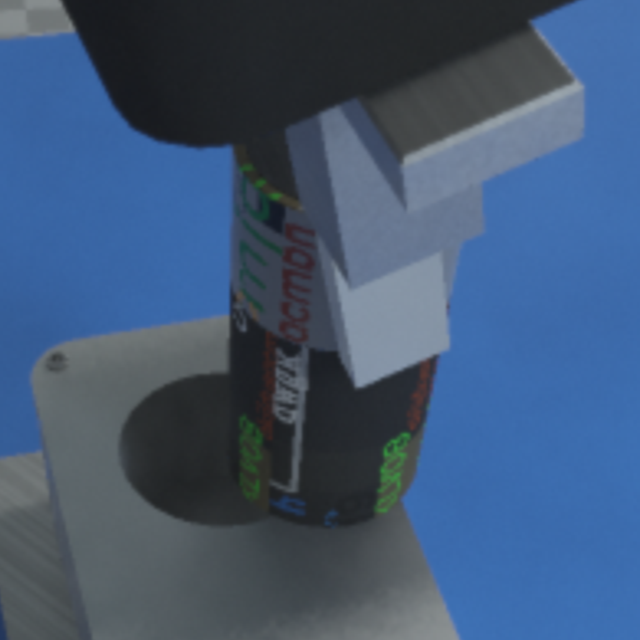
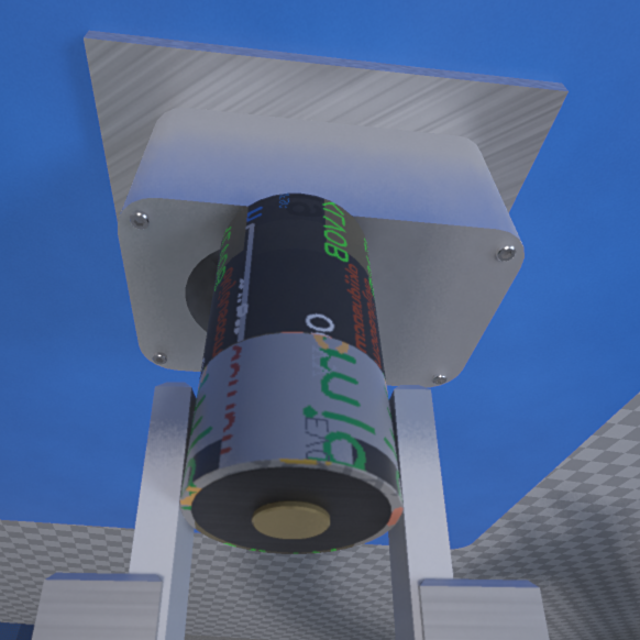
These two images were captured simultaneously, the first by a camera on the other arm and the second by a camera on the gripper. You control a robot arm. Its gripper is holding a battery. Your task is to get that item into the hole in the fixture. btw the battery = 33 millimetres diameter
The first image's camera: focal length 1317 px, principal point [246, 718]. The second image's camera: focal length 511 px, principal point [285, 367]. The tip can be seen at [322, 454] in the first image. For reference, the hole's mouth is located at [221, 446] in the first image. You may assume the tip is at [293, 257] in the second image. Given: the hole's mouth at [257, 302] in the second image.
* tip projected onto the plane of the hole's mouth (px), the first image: [321, 462]
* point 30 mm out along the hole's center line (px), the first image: [222, 312]
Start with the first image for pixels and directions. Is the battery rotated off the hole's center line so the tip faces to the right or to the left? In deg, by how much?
0.0°
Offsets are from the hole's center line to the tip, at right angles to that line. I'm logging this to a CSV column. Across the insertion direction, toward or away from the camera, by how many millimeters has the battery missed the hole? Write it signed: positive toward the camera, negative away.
2.3
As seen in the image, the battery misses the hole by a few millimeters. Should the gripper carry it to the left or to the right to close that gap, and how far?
To the left, 17.7 mm
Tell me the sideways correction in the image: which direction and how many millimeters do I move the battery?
Left, 17.7 mm
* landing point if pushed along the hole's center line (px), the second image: [293, 252]
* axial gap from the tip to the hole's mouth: 1.8 mm
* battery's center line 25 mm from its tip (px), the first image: [333, 344]
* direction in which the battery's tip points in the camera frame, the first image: [-0.02, 0.52, 0.86]
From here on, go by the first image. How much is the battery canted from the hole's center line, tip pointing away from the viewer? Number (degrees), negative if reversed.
0.0
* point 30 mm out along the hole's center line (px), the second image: [249, 398]
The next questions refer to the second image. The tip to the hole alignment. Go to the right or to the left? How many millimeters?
left, 8.2 mm
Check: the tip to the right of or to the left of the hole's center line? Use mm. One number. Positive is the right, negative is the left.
8.2
